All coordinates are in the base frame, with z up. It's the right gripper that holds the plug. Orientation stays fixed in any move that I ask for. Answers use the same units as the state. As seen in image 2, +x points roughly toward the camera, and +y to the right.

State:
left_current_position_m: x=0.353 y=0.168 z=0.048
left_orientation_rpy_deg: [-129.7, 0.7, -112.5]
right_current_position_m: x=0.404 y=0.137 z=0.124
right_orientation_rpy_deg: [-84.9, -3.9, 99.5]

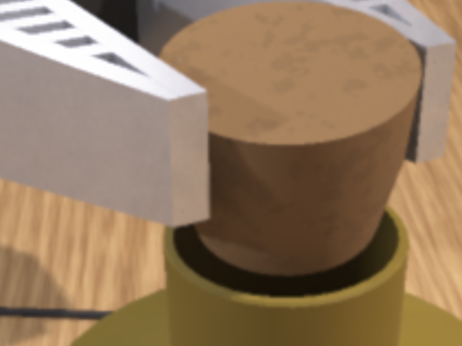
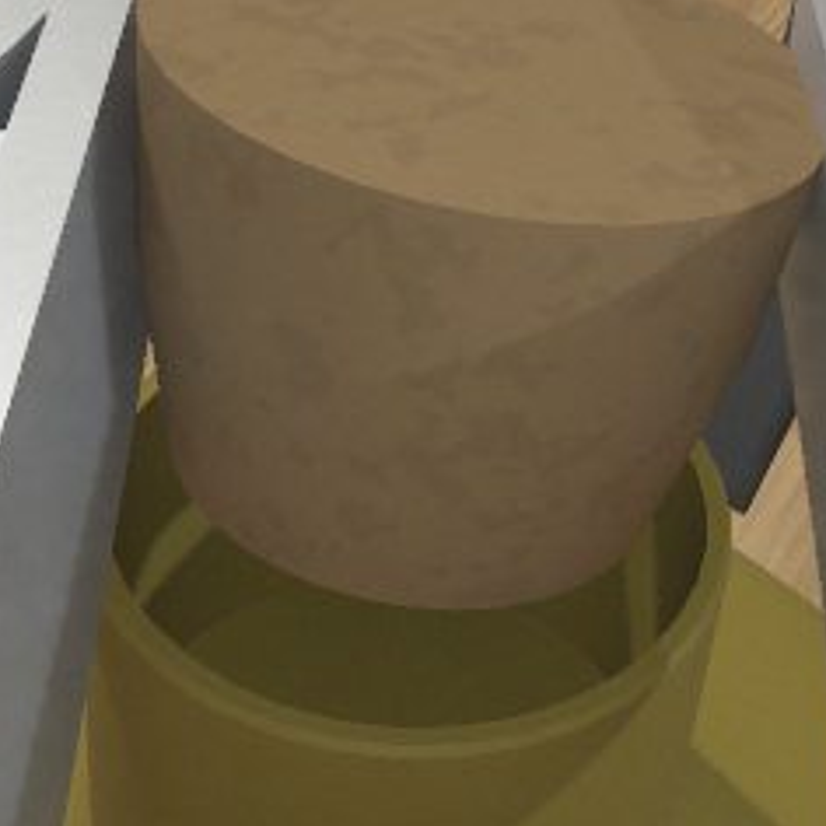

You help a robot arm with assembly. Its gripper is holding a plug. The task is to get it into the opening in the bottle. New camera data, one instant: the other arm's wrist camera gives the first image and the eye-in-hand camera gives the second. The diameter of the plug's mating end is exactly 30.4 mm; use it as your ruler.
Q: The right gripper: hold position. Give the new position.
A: x=0.404 y=0.137 z=0.124
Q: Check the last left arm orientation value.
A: [-129.7, 0.7, -112.5]
